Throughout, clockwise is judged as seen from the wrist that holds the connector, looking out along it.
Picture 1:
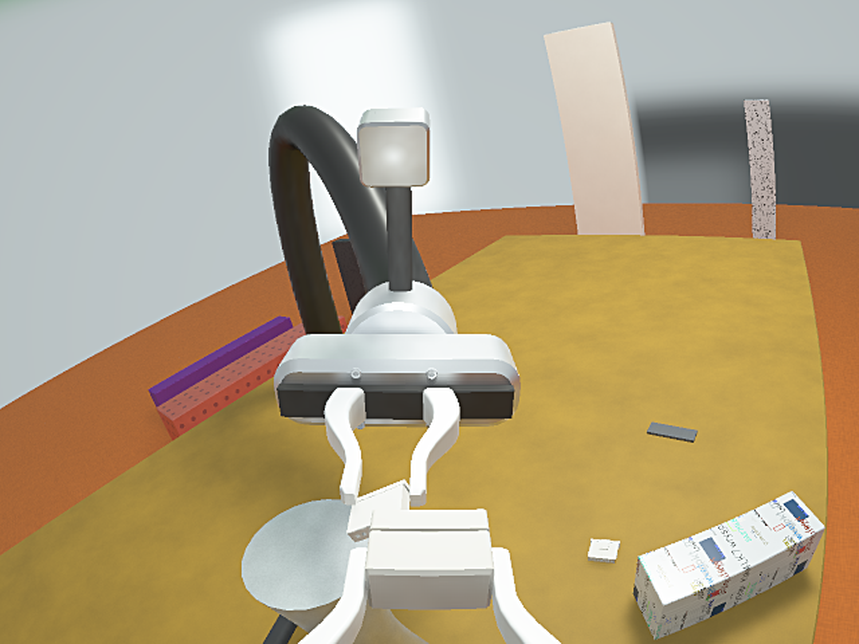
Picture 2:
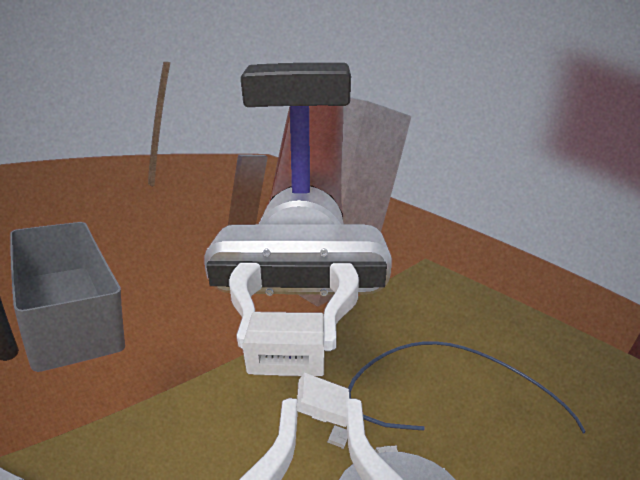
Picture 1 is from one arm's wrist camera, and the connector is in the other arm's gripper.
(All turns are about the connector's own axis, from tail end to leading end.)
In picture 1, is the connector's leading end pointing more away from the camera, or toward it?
Toward
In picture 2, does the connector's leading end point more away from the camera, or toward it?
Away
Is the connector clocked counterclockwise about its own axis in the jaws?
No
